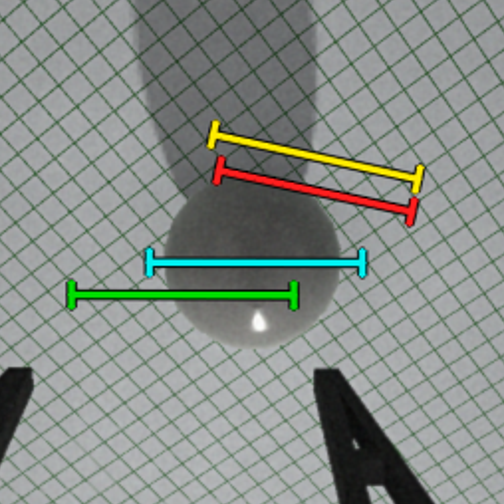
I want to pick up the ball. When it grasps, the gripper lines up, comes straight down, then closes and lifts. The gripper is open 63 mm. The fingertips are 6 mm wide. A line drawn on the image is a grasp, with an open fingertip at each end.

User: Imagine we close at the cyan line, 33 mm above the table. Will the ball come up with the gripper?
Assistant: Yes
